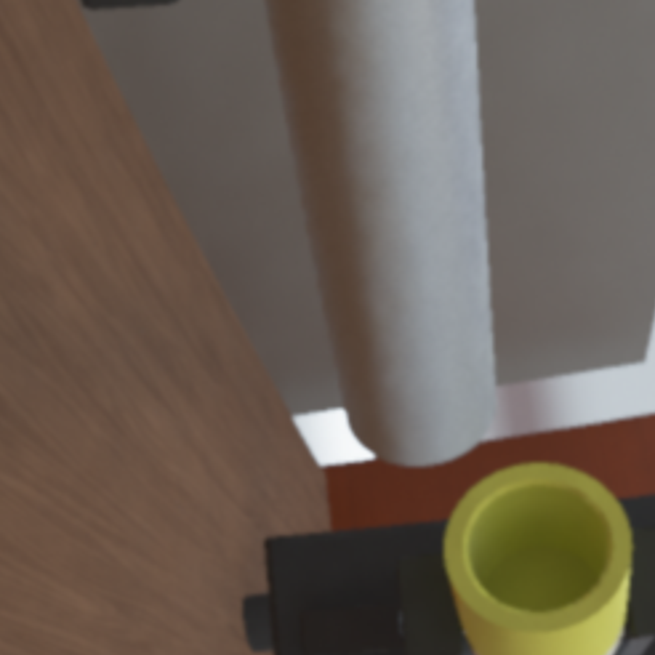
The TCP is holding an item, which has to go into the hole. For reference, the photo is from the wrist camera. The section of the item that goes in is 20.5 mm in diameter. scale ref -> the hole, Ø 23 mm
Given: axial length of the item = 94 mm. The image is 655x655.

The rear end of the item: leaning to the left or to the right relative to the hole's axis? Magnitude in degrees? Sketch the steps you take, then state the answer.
Tip at [421, 415]
50 mm back along its center line: [381, 105]
If it were straight, that would be at [363, 153]
The difference has a component of 21.4 px to the right
At about 9.71 px/mm, that's 21.4 / 9.71 = 2.2 mm
Its rear end leans asin(2.2 / 50) = 3° that way, so its tip points to the left
Final answer: 3° right
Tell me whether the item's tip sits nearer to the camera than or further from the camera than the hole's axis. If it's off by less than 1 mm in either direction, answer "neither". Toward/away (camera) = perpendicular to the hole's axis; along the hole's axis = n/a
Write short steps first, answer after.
Tip at [421, 415], hole at [537, 545]
Gap along the axis ≈ 35.7 mm
Pushed straight in, it lands at [448, 527]
Its miss has a component of 31.6 px further from the camera
Scale that way ≈ 5.51 px/mm
Offset = 31.6 / 5.51 = 5.7 mm
Final answer: further
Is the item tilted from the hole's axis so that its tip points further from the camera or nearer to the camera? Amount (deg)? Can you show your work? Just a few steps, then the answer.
If it were straight, the item would be seen about 32° from end-on
It's seen about 40° from end-on
Its rear end leans 40 - 32 = 8° further from the camera, so its tip points nearer to the camera
Final answer: 8° nearer
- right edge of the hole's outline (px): [607, 533]
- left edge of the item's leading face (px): [361, 422]
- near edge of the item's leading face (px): [427, 462]
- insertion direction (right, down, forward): [0.02, 0.63, 0.78]
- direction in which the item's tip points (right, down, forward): [0.00, 0.74, 0.67]
